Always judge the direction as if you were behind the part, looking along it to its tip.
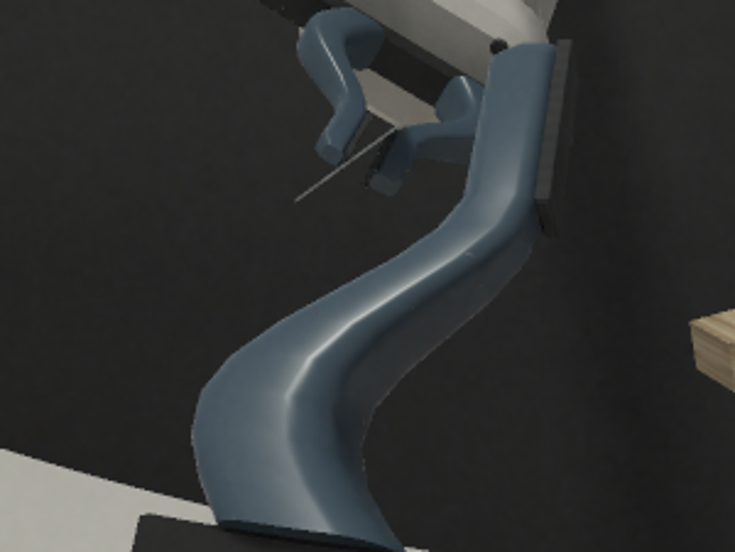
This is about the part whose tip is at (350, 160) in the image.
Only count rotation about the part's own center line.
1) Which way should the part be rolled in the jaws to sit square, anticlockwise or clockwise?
Clockwise

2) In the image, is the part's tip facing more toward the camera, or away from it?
Toward
